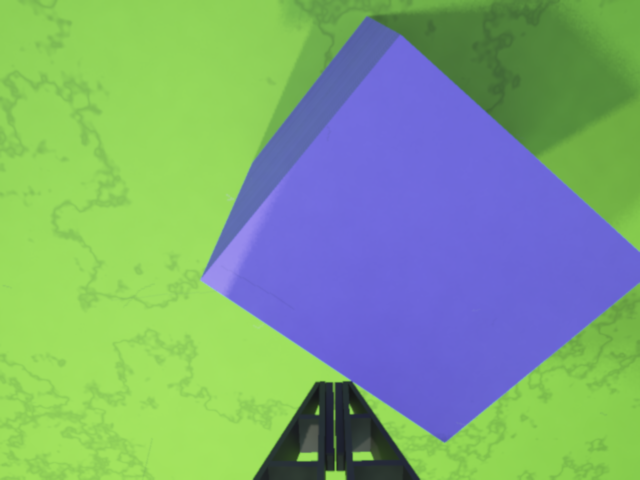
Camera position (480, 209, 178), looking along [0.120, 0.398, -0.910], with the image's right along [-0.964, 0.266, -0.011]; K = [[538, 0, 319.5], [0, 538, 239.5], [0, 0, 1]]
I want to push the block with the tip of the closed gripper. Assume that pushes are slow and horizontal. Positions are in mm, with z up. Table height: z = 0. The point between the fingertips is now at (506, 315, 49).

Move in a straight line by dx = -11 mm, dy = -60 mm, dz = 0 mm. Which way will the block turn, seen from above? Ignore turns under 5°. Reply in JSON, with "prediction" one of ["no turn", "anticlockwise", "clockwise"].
{"prediction": "clockwise"}
